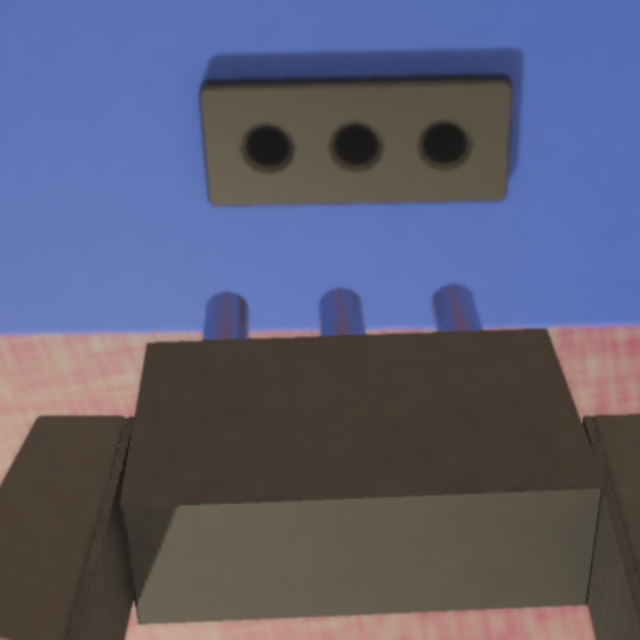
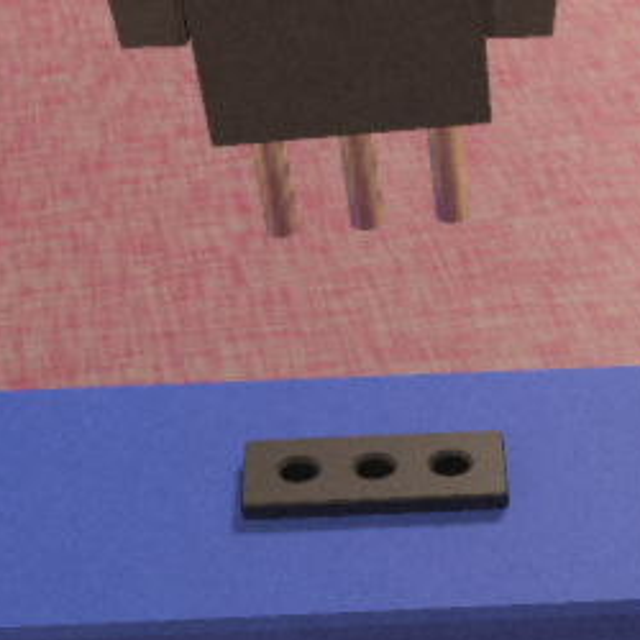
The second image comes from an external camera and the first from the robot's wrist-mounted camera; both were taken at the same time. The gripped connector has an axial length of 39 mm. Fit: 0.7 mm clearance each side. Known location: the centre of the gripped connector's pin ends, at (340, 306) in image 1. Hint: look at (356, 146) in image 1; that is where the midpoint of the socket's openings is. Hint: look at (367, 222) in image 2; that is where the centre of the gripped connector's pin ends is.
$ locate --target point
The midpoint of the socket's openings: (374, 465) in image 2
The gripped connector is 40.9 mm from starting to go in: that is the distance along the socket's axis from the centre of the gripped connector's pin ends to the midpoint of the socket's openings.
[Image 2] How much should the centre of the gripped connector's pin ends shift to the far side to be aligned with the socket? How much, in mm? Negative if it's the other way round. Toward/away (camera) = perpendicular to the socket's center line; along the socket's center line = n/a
-0.6
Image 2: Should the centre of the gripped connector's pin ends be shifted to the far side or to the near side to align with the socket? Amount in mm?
Near side, 0.6 mm
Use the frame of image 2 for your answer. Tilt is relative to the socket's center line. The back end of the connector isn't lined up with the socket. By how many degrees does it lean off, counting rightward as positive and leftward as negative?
-3°
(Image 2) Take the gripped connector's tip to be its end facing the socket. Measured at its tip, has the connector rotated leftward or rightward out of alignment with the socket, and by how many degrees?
Rightward, 3°
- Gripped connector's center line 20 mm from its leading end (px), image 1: (350, 418)
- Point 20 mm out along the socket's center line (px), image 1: (356, 213)
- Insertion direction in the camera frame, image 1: [0.01, -0.53, 0.85]
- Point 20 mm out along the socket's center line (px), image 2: (365, 355)
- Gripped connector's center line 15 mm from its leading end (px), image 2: (353, 118)
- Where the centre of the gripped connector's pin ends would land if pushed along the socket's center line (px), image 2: (385, 463)
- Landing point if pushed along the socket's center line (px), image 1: (343, 151)
